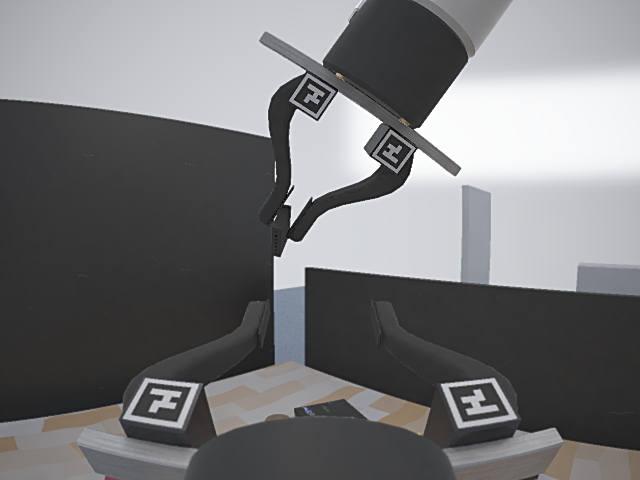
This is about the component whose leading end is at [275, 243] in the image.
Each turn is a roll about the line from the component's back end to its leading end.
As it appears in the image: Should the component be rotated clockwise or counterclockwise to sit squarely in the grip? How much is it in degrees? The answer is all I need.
26° clockwise
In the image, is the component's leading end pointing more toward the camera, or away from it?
toward
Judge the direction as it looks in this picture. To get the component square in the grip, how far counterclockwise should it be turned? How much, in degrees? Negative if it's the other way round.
-26
